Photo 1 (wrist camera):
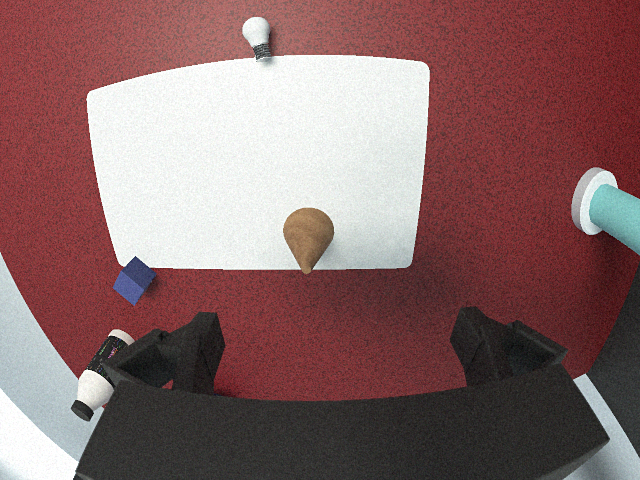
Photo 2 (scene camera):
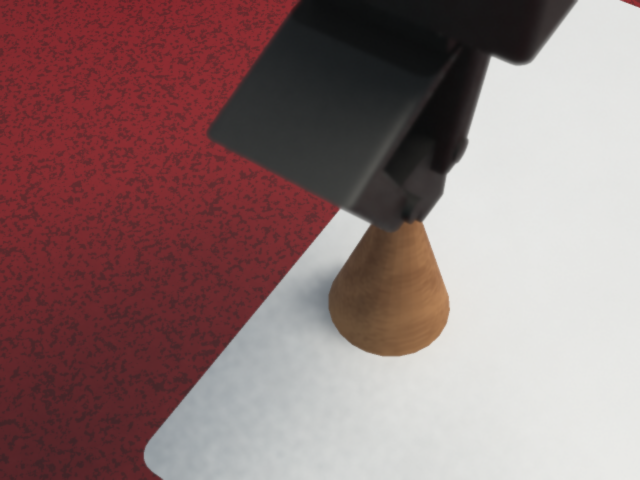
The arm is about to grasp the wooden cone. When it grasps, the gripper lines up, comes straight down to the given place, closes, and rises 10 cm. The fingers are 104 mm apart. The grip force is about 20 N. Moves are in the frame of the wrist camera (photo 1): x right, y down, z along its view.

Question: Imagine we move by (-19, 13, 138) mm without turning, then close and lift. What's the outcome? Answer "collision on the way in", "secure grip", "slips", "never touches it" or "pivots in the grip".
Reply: never touches it

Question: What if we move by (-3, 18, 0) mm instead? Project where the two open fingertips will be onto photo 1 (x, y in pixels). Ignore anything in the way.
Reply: (218, 366) and (445, 361)

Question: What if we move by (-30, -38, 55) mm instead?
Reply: (202, 241) and (370, 240)

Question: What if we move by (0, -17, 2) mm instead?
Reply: (221, 292) and (455, 288)

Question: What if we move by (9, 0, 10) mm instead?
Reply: (247, 325) and (462, 318)
